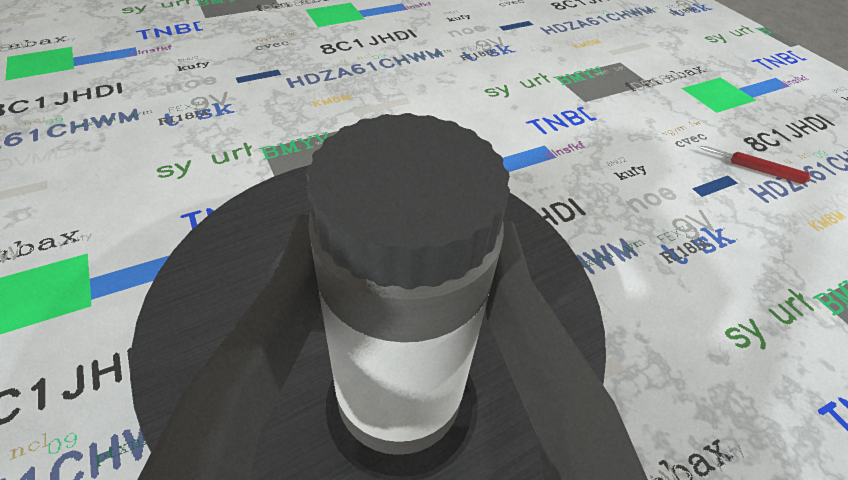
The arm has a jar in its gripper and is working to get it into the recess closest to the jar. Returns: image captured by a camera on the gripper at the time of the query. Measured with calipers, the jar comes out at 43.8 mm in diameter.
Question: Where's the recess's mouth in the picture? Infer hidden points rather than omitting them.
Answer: (402, 401)

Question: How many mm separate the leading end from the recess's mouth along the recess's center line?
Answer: 6 mm

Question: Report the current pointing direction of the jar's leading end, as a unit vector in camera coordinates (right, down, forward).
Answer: [-0.06, 0.66, 0.75]

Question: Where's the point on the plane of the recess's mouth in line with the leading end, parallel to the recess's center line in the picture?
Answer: (399, 401)

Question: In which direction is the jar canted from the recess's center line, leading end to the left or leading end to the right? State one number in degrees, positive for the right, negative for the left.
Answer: -1

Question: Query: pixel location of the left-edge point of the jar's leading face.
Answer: (343, 392)

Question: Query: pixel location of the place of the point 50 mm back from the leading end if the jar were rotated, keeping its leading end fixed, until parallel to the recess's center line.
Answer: (401, 317)

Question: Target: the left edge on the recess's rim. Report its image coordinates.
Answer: (331, 400)

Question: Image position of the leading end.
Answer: (399, 393)

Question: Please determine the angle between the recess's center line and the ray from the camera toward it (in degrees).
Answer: 24°

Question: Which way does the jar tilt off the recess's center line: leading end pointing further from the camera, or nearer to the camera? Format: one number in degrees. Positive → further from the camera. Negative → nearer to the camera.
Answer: 0

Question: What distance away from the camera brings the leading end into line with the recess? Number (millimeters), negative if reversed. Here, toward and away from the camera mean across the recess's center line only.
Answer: 0

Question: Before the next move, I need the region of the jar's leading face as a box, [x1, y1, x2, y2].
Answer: [343, 345, 454, 450]

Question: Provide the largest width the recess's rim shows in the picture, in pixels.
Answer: 141 px

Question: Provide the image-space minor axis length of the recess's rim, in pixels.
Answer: 135 px

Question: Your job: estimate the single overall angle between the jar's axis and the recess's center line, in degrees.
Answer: 1°
